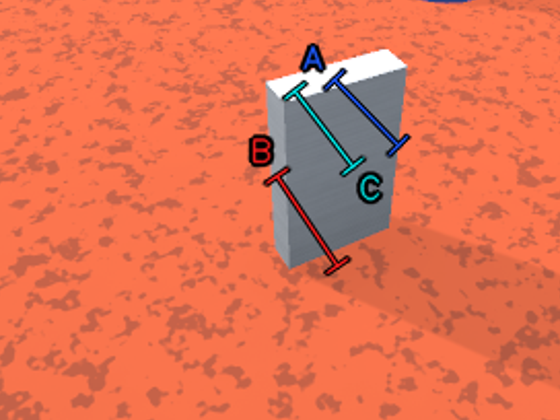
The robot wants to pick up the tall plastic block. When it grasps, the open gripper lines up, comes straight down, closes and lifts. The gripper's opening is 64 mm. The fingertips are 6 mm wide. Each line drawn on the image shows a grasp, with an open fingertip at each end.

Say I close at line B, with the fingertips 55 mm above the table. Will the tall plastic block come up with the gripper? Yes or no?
No
